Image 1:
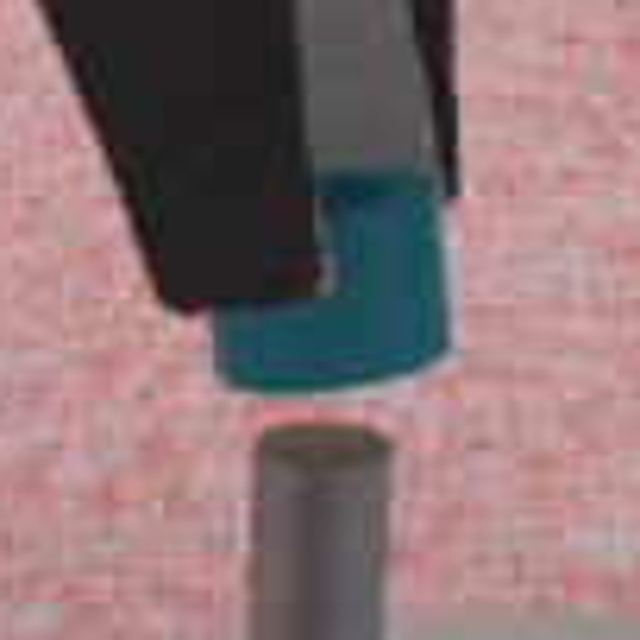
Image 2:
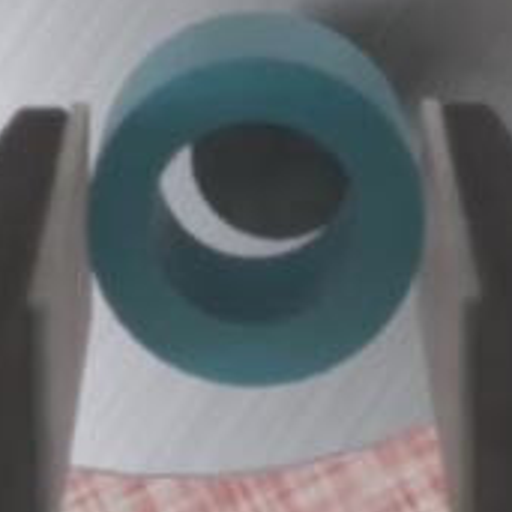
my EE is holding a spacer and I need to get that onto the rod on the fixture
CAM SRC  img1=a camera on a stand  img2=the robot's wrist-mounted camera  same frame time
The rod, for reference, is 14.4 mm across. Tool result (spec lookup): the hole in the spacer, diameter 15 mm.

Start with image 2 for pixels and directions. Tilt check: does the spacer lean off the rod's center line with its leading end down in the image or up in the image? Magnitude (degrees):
up, 10°

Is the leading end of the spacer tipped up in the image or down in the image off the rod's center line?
up

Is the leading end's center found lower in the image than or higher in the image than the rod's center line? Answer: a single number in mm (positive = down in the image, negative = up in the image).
0.1
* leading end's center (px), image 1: (333,359)
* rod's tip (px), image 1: (323,443)
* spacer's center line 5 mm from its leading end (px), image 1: (328,309)
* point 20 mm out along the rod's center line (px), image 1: (331,245)
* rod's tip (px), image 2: (278,151)
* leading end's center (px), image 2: (255,163)
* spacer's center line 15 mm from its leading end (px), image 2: (255,220)
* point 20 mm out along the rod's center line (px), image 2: (275,179)
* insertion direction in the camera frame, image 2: [-0.02, 0.05, 1.00]
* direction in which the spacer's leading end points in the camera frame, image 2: [-0.04, -0.12, 0.99]
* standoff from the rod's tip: 8.1 mm
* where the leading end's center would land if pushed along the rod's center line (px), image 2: (257,152)
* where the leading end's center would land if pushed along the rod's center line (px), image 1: (330,438)

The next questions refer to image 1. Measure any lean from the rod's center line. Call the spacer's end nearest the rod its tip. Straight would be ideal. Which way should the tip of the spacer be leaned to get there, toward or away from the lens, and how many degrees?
Away from the lens, 3°

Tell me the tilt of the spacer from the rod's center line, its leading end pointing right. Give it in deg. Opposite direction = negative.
9

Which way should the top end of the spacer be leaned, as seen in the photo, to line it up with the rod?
Right
